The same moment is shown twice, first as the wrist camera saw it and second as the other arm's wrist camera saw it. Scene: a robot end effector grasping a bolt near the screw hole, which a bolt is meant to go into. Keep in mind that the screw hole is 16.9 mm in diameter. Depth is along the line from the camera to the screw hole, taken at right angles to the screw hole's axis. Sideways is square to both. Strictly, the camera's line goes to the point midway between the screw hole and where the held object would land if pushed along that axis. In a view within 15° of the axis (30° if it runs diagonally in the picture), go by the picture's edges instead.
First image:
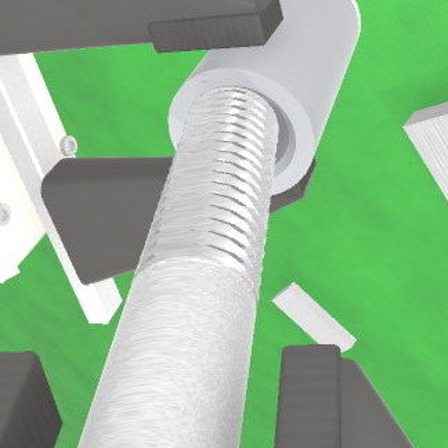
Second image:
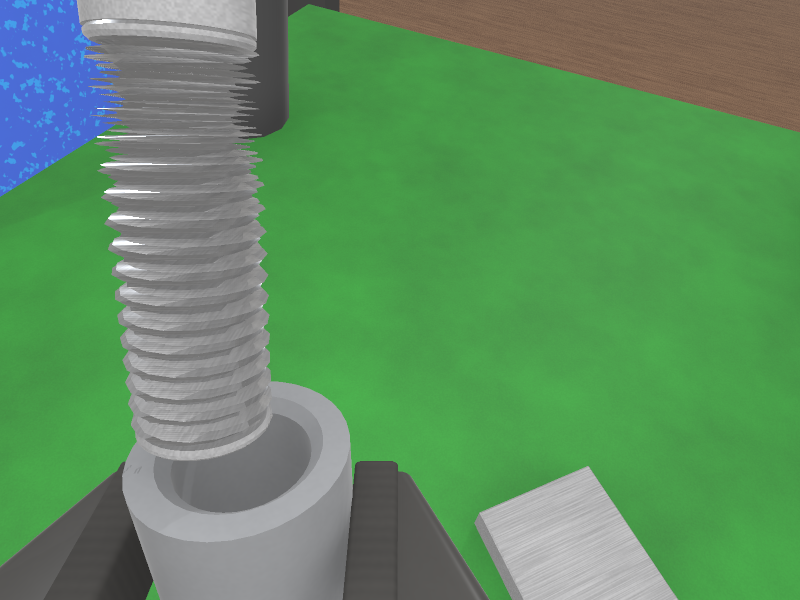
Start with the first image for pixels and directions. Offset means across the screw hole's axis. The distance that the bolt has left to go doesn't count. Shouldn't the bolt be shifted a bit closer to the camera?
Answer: No

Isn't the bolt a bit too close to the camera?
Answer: Yes

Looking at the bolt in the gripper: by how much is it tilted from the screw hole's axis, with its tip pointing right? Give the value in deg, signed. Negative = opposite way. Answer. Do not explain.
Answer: -9

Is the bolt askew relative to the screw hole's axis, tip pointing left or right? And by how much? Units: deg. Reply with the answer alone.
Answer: Left, 9 degrees
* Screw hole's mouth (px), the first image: (240, 136)
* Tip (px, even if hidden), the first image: (233, 124)
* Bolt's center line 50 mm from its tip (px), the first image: (182, 352)
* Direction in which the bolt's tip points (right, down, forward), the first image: [-0.02, -0.55, 0.84]
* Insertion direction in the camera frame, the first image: [0.16, -0.53, 0.83]
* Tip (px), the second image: (206, 424)
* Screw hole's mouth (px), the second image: (241, 447)
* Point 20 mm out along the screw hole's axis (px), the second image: (214, 305)
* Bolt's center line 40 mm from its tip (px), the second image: (176, 66)
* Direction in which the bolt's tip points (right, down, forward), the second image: [-0.04, 0.95, 0.32]
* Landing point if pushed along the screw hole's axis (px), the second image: (210, 443)
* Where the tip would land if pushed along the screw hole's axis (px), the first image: (238, 116)

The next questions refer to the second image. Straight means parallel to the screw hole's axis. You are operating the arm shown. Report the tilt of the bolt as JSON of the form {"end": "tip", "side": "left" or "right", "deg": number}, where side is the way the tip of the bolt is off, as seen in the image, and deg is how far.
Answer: {"end": "tip", "side": "left", "deg": 6}

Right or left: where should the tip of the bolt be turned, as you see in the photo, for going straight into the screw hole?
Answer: right
